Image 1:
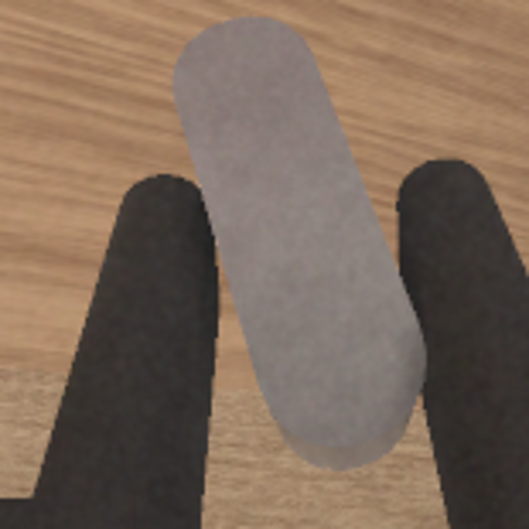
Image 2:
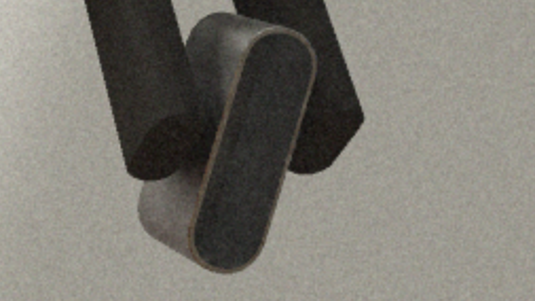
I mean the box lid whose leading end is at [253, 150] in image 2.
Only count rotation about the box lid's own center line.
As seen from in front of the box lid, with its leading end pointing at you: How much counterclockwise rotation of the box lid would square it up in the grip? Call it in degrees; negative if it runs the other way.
16
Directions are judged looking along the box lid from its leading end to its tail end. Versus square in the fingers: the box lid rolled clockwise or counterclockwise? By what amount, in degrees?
Clockwise, 16°
